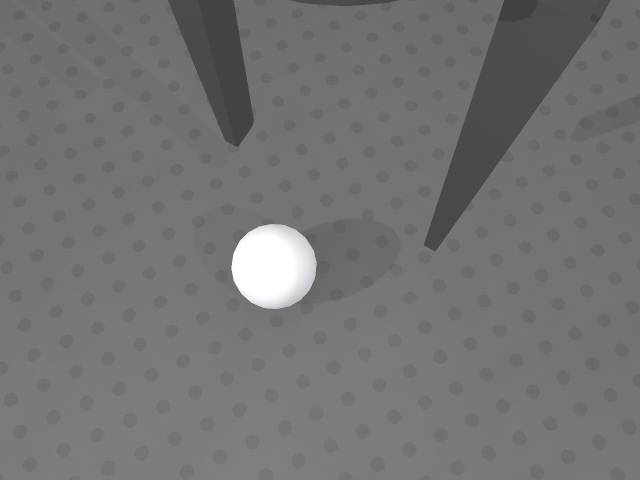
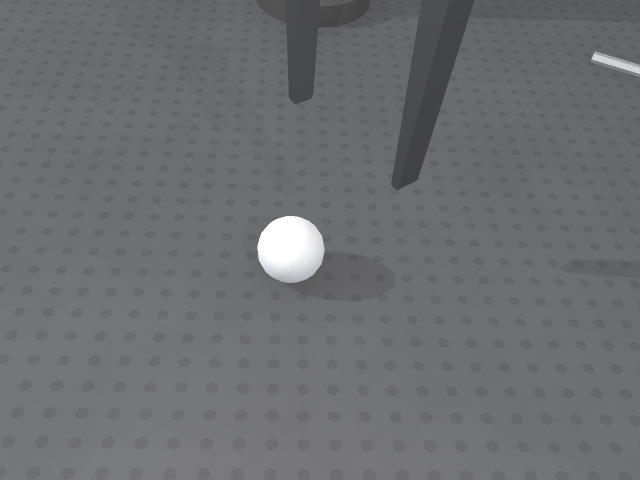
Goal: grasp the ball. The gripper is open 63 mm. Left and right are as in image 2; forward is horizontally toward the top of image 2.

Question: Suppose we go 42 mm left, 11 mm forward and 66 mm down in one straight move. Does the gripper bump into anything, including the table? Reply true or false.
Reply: false
